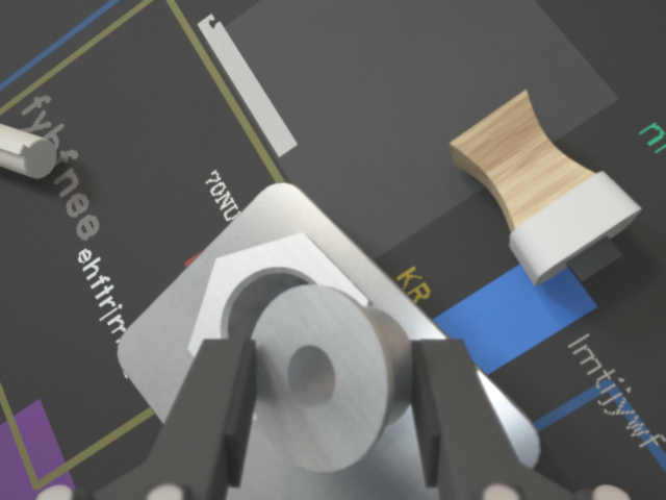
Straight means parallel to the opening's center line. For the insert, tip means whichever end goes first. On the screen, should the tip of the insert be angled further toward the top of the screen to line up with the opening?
No
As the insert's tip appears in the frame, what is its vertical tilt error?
Tip tilted up
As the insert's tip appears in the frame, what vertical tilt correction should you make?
Tip tilted down
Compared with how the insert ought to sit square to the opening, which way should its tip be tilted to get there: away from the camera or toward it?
Away from the camera
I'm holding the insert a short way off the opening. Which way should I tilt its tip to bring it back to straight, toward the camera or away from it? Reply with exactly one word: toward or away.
away
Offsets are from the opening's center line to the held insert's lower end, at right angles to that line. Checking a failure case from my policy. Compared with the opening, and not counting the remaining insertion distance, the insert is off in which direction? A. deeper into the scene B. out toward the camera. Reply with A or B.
B
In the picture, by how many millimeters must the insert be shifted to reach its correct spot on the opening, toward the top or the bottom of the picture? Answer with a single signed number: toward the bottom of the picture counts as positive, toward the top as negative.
-6.1 mm
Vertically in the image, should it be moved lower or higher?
Higher
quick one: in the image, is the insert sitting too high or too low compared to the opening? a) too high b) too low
b
